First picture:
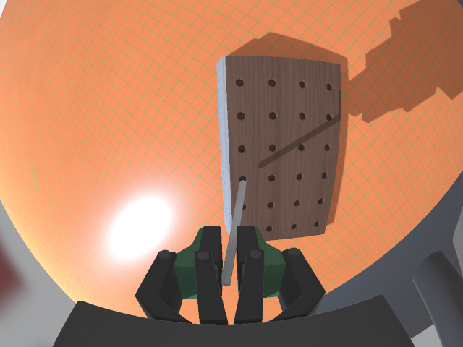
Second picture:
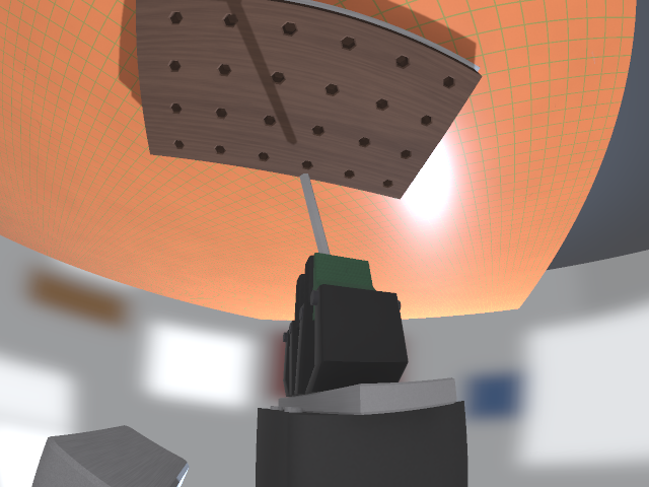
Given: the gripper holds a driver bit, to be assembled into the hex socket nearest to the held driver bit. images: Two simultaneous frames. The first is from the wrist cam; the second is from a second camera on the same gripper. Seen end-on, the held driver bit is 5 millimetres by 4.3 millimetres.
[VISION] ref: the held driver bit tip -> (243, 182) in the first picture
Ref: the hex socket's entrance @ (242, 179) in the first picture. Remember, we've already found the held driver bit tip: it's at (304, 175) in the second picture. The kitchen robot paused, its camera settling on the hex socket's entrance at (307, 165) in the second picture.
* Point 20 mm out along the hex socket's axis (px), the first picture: (245, 191)
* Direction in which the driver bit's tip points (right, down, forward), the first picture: [0.15, -0.61, 0.78]
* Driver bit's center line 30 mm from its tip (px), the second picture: (319, 232)
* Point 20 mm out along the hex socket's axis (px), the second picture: (304, 193)
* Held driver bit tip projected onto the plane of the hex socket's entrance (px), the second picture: (305, 165)
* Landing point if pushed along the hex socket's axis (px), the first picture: (242, 178)
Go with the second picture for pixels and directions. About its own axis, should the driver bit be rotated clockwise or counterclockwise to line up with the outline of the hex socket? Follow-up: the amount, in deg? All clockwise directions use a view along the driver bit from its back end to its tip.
Unclear from this view: somewhere between 9° clockwise and 23° counterclockwise. I'd look again from closer, or from another side.
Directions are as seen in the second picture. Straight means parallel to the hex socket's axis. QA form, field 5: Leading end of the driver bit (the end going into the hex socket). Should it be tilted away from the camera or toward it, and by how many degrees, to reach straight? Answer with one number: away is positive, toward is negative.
14°
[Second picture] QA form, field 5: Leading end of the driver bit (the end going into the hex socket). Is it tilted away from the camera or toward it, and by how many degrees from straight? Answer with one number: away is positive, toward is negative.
-14°
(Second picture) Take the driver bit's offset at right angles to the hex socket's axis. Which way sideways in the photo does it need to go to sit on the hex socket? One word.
right
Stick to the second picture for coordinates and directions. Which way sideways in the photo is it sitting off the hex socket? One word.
left
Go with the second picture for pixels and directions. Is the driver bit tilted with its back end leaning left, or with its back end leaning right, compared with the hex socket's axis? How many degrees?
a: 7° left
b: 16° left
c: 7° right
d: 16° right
d
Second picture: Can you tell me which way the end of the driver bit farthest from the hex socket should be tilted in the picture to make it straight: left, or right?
Left
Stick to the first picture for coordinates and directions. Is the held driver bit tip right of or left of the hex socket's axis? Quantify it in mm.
Left, 0.2 mm
